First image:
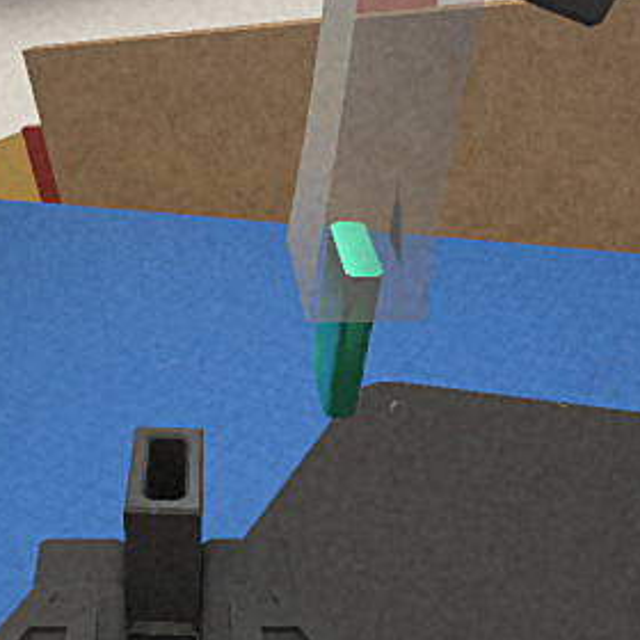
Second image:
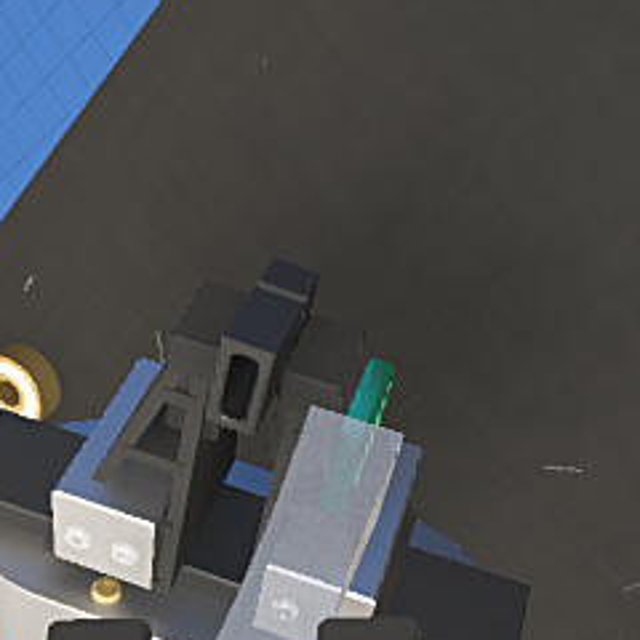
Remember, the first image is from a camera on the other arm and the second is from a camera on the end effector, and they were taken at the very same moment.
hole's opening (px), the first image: [166, 464]
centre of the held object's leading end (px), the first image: [332, 388]
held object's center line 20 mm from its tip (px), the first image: [362, 208]
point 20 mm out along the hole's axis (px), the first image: [168, 269]
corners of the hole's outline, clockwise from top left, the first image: [149, 433], [187, 435], [184, 499], [143, 497]
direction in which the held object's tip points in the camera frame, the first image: [0.00, 0.76, 0.65]
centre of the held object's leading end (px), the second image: [374, 390]
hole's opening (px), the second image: [237, 389]
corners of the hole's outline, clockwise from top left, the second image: [231, 352], [259, 362], [243, 424], [216, 415]
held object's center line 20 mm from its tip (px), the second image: [327, 510]
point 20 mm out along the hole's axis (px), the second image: [182, 483]
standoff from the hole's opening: 3.4 mm
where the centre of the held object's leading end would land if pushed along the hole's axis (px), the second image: [380, 375]
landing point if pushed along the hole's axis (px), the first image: [328, 416]
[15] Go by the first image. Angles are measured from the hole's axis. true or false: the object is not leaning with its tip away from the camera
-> false
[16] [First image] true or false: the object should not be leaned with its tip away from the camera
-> true
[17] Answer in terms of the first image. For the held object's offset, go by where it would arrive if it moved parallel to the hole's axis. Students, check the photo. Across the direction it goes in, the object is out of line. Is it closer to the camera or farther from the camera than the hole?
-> Farther
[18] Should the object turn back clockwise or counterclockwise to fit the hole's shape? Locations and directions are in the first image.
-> clockwise
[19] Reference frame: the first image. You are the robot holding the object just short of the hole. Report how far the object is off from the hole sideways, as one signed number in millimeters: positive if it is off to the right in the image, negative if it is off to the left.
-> +15.6 mm
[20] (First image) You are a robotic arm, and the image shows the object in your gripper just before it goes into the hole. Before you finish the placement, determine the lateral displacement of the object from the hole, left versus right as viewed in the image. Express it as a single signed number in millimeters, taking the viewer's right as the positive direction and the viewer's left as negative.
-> +15.6 mm
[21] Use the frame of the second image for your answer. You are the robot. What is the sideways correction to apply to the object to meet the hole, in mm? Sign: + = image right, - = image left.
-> -15.0 mm
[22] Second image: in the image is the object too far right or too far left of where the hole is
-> too far right
